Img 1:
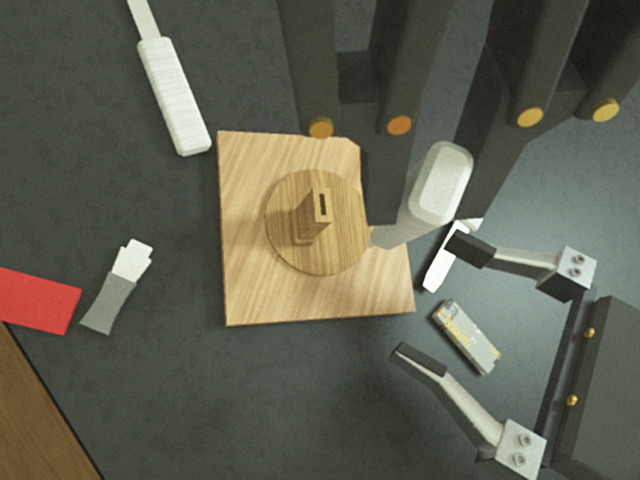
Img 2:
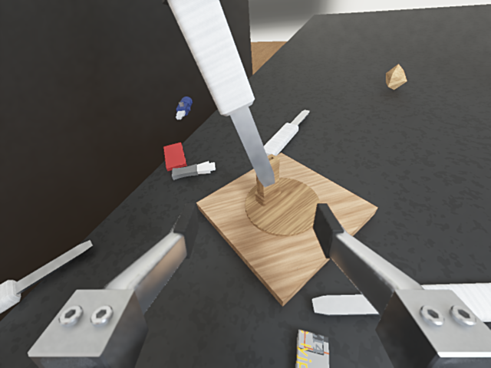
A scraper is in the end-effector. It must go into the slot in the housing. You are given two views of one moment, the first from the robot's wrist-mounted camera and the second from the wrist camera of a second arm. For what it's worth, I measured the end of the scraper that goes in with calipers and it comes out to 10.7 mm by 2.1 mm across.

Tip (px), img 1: [370, 239]
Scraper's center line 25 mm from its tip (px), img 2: [256, 153]
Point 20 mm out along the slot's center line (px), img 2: [266, 138]
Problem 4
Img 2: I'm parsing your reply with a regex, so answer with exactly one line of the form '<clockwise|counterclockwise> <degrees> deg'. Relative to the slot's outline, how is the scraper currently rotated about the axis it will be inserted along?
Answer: clockwise 27 deg
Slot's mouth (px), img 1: [322, 204]
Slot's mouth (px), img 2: [267, 160]
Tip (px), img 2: [269, 185]
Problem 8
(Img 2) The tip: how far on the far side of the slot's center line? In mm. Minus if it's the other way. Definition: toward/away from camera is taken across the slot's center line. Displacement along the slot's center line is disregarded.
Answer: -29.5
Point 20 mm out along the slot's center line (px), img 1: [336, 190]
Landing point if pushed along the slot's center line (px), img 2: [269, 187]
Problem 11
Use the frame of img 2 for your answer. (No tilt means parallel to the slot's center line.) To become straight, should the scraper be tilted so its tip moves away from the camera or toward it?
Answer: It should be tilted so its tip moves away from the camera.
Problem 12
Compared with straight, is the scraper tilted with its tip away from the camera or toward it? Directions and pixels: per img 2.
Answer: It's tilted with its tip toward the camera.
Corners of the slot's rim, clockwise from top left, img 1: [318, 193], [324, 193], [326, 215], [321, 215]
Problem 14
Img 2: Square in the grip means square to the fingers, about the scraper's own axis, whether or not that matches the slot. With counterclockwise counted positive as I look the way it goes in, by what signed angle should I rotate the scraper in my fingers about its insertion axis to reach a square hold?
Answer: 27°
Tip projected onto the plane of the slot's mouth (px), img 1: [369, 240]
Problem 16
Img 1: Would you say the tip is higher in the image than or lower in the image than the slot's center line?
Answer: Lower
